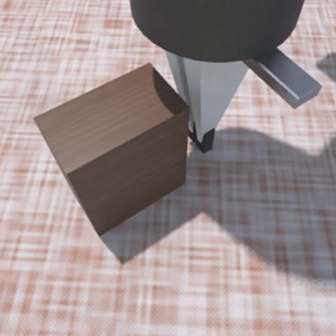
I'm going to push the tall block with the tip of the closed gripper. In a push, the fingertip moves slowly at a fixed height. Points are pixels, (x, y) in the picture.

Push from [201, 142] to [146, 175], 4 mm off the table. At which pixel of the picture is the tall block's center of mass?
[122, 156]

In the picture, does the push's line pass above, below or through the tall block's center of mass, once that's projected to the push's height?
Through it

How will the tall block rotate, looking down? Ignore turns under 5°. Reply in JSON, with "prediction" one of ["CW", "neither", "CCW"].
{"prediction": "neither"}
